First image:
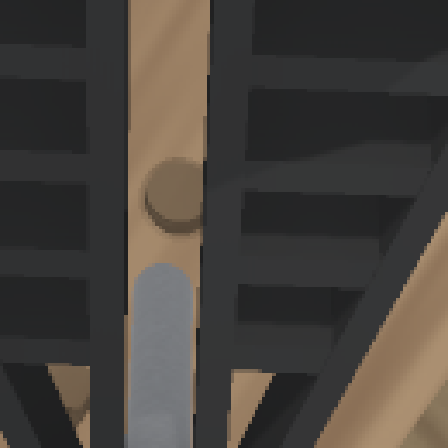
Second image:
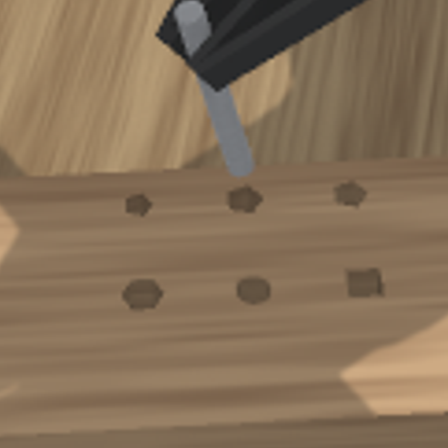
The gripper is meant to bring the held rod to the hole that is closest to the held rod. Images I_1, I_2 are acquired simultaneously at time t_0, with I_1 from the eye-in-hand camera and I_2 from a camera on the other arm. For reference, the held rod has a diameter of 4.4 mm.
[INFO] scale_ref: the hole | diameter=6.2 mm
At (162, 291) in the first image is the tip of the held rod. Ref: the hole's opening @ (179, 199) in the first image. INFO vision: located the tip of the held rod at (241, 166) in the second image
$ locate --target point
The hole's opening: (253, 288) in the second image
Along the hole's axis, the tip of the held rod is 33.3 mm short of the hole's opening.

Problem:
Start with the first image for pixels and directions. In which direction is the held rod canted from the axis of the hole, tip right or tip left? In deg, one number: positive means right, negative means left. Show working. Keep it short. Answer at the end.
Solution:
Tip at (162, 291)
20 mm back along its center line: (159, 409)
If it were straight, that would be at (161, 341)
The difference has a component of 2.9 px left
At about 14.49 px/mm, that's 2.9 / 14.49 = 0.2 mm
Its tail end leans asin(0.2 / 20) = 1° that way, so its tip points right
So: 1
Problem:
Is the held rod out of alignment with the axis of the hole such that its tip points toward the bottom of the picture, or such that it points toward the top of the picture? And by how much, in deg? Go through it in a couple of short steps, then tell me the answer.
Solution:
Tip at (162, 291)
20 mm back along its center line: (159, 409)
If it were straight, that would be at (161, 341)
The difference has a component of 68.8 px toward the bottom of the picture
At about 14.52 px/mm, that's 68.8 / 14.52 = 4.7 mm
Its tail end leans asin(4.7 / 20) = 14° that way, so its tip points toward the top of the picture
So: Up, 14°
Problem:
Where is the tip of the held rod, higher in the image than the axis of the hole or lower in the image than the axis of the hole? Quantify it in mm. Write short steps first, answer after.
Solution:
Tip at (162, 291), hole at (179, 199)
Gap along the axis ≈ 33.3 mm
Pushed straight in, it lands at (164, 225)
Its miss has a component of 25.7 px toward the bottom of the picture
Scale that way ≈ 11.77 px/mm
Offset = 25.7 / 11.77 = 2.2 mm
So: Lower, 2.2 mm
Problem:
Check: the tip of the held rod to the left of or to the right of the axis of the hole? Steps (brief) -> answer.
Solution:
Tip at (162, 291), hole at (179, 199)
Gap along the axis ≈ 33.3 mm
Pushed straight in, it lands at (164, 225)
Its miss has a component of 15.6 px left
Scale that way ≈ 11.43 px/mm
Offset = 15.6 / 11.43 = 1.4 mm
So: Left
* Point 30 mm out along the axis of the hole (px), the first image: (180, 254)
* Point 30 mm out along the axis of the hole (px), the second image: (256, 178)
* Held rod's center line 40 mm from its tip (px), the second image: (192, 20)
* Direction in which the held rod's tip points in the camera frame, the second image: [0.21, 0.61, 0.77]
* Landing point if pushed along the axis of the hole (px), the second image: (239, 289)
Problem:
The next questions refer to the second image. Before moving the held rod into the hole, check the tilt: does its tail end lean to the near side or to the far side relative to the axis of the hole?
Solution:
Near side
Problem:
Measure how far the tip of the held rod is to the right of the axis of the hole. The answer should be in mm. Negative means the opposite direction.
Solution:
-2.6
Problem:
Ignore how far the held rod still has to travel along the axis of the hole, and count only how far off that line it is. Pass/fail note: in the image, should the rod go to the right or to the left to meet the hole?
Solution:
To the right
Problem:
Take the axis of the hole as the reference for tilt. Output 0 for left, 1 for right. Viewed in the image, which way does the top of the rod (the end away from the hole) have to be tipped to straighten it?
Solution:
1
